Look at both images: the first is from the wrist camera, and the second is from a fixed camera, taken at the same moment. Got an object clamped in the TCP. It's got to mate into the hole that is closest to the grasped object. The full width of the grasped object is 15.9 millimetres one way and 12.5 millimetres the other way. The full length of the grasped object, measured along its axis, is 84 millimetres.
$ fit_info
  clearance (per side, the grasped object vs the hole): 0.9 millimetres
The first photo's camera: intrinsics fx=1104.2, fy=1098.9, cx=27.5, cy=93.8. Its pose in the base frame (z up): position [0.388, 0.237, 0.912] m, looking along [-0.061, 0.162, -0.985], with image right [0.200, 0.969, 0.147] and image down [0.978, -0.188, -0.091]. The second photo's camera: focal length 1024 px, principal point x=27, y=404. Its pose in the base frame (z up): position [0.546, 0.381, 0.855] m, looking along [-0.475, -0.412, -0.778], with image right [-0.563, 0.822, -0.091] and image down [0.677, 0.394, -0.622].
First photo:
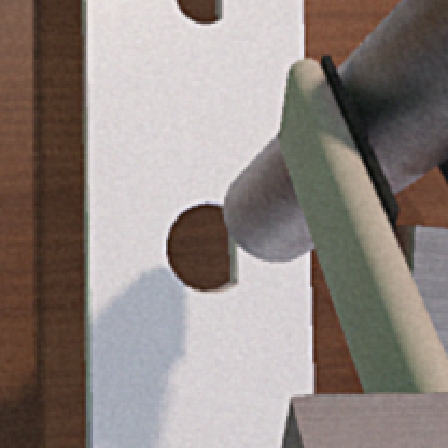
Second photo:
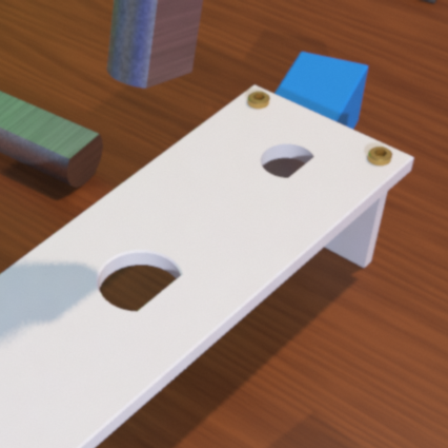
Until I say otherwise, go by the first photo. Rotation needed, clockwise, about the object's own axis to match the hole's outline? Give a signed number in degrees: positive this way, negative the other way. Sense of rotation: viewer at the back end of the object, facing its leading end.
0.5
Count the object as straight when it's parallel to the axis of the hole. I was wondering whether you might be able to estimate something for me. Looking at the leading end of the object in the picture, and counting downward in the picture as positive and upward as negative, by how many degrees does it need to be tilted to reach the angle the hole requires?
-14.5°
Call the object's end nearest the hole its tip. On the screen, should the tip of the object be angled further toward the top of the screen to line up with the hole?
Yes
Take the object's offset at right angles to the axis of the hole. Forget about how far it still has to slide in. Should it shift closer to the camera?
No
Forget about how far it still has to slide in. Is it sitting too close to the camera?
Yes
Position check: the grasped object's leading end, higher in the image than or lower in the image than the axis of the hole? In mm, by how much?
higher, 7.1 mm
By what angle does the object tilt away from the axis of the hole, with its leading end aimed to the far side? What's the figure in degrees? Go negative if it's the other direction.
5.2
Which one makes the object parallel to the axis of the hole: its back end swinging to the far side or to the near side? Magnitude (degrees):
far side, 5.2°
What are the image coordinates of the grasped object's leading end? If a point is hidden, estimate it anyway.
x=272, y=213
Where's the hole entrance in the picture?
x=209, y=247
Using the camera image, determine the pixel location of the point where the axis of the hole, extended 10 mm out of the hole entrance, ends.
x=226, y=250
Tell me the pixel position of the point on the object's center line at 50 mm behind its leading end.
x=397, y=107
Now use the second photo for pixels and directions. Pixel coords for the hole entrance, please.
x=139, y=280
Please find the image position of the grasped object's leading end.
x=150, y=72
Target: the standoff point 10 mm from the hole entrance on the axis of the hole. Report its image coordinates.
x=139, y=244
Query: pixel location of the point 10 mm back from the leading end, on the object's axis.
x=157, y=16
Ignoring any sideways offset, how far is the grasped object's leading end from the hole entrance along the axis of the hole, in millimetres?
44.5 mm
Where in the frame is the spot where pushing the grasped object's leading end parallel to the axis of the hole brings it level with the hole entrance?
x=149, y=253
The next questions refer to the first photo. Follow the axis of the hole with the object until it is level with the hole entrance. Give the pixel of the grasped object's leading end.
x=190, y=209
